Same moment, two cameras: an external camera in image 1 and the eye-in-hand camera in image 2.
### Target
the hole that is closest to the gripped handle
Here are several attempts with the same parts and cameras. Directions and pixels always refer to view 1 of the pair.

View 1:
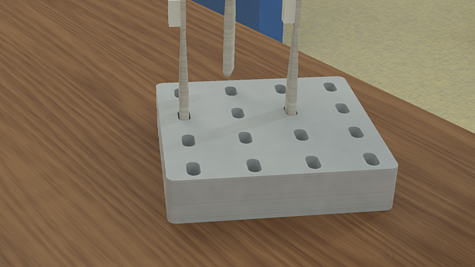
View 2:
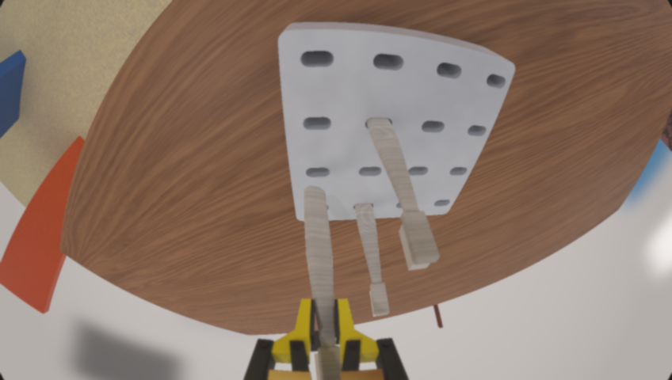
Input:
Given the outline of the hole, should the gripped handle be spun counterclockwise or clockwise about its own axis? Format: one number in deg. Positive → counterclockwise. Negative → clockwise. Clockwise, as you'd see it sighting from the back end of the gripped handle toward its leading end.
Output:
20.5
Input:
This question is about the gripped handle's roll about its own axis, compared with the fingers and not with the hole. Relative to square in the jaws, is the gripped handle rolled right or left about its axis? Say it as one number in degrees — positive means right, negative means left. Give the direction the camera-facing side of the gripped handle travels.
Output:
-20.5
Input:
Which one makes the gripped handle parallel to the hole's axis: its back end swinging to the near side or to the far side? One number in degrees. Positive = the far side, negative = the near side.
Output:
2.3

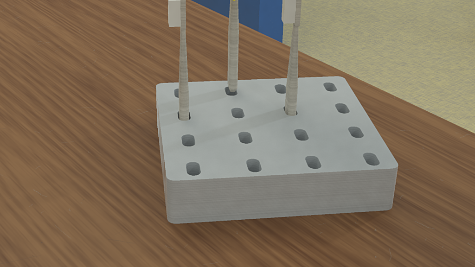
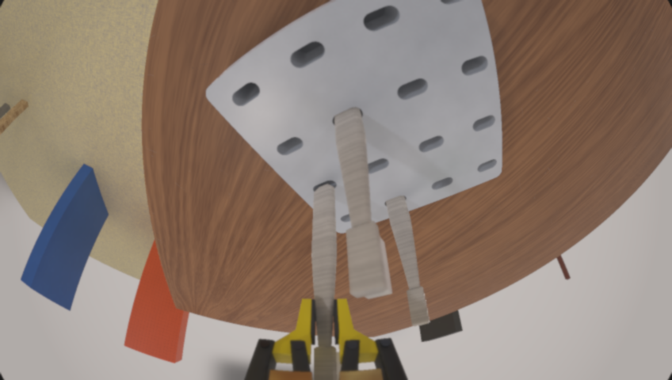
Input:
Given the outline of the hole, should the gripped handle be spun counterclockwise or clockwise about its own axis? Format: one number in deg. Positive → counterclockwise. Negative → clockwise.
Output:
0.0
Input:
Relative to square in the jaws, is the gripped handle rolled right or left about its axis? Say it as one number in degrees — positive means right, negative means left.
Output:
31.1
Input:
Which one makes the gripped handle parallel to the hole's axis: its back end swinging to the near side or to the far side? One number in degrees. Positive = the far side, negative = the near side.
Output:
-0.2

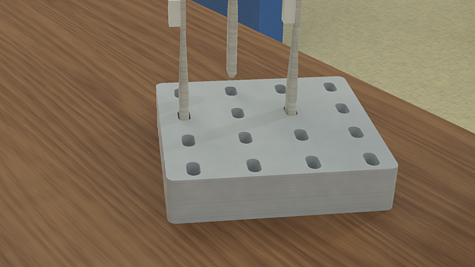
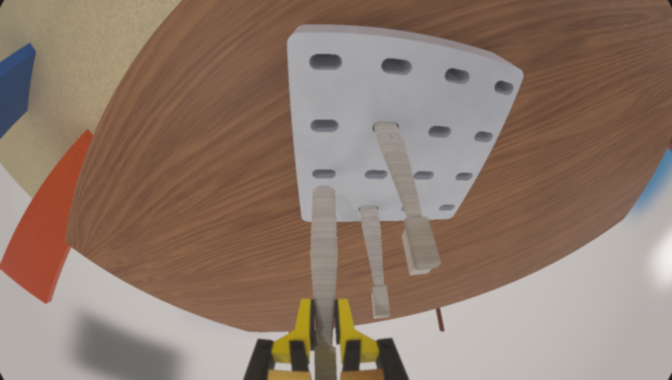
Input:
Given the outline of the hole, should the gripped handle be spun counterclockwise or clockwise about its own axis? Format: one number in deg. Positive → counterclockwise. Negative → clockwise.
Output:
0.0
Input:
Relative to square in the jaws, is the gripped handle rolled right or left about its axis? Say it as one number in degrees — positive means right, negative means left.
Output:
0.0
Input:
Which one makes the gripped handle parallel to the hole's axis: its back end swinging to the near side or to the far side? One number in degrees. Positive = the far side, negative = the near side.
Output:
0.0
